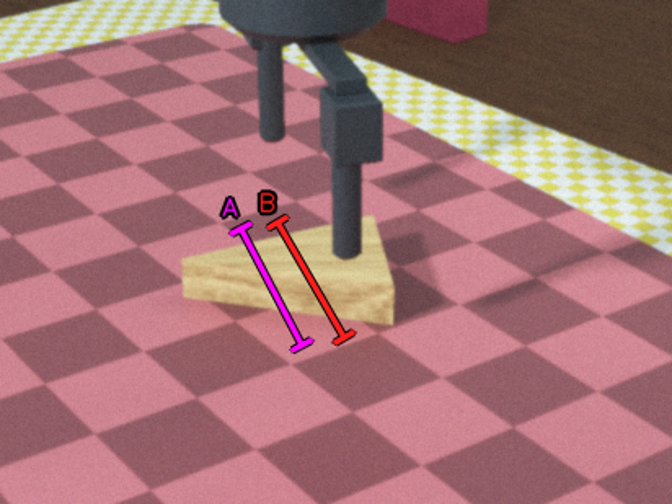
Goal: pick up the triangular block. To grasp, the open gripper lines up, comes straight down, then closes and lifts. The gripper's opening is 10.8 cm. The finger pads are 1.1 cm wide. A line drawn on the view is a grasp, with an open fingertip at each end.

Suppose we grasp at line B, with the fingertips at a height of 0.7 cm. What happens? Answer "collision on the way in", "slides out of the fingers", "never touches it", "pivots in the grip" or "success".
success
